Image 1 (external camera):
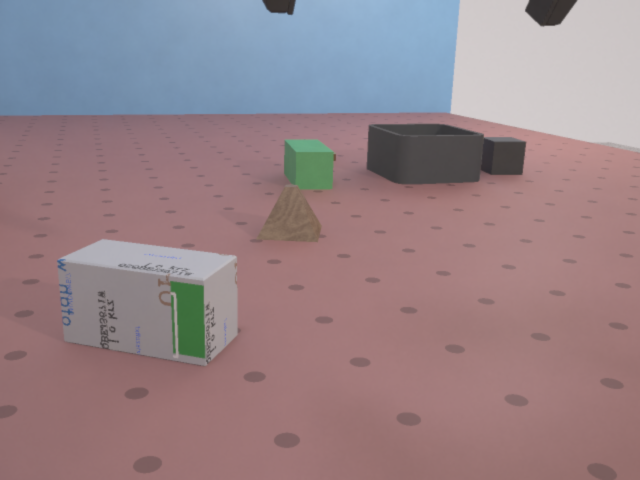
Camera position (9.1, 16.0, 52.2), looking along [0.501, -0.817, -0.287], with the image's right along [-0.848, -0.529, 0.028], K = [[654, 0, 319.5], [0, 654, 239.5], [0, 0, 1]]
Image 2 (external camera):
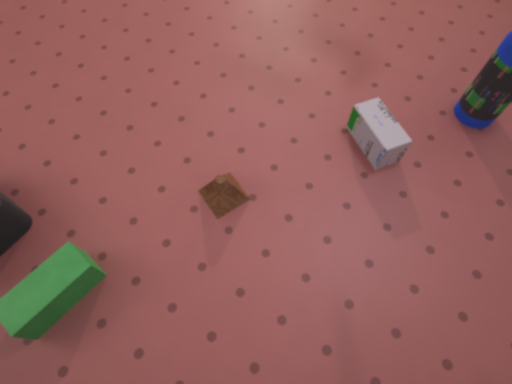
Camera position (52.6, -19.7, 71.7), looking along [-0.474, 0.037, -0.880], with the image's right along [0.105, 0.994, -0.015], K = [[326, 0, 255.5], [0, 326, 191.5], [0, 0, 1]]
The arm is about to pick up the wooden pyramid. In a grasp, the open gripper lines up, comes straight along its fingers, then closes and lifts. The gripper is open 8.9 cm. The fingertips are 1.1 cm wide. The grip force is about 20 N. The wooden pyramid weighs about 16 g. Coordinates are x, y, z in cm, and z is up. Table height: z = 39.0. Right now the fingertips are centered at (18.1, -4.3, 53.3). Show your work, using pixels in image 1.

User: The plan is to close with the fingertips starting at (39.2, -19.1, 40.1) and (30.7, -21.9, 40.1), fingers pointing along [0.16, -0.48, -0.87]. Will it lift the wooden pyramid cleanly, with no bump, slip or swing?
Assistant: Open fingertips: (219, 216) and (340, 227)
Their height above the table: 1.1 cm
Way in: clear.
The fingers overlap it by 0.7 cm from their tips.
They meet a corner or a slope.
That's too steep for friction to hold.
Answer: No.
